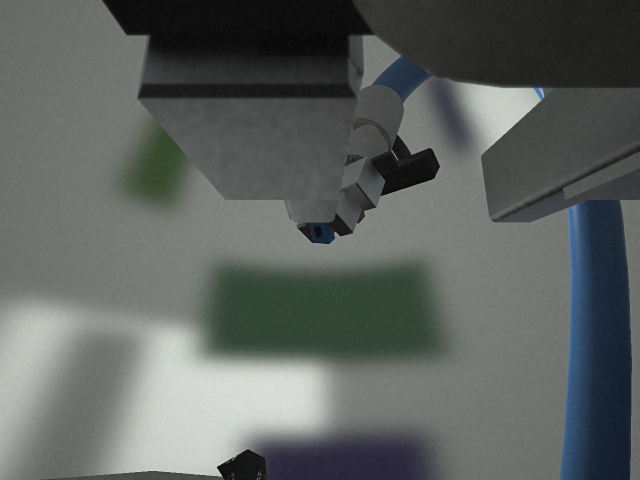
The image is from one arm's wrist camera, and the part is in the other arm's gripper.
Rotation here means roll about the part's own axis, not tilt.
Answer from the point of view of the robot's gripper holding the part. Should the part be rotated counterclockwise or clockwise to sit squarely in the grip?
Clockwise

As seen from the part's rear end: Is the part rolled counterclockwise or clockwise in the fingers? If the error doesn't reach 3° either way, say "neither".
Counterclockwise
